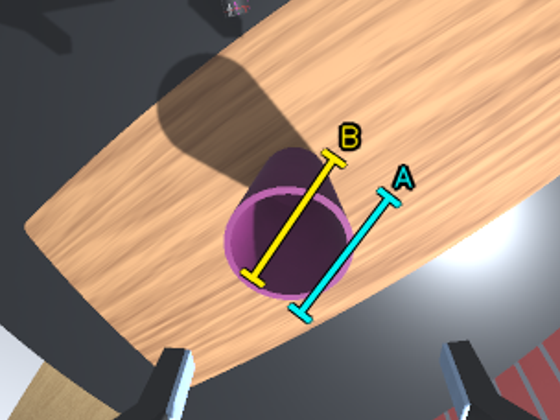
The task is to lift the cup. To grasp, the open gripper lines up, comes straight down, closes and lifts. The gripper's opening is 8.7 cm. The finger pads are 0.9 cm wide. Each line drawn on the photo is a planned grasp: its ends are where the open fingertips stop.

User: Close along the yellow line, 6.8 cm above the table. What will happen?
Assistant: It's held firmly, and lifts cleanly.
